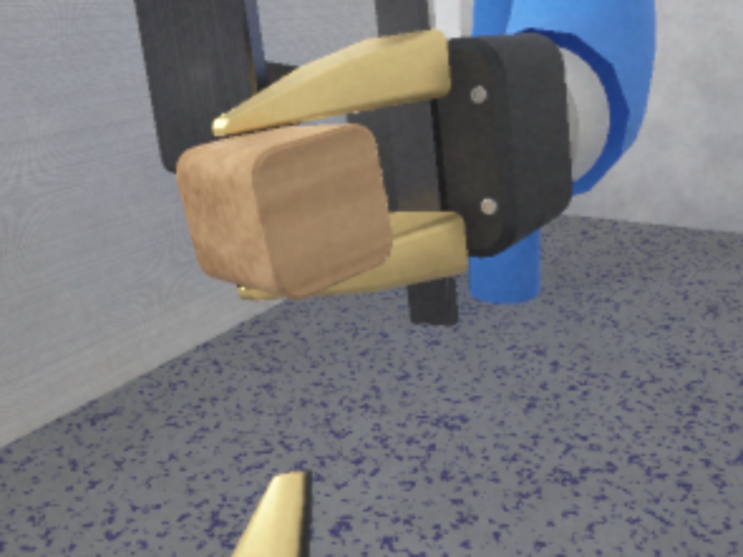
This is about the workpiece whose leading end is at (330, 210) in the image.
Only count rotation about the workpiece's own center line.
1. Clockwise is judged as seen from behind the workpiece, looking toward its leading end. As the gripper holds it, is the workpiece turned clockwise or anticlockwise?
clockwise
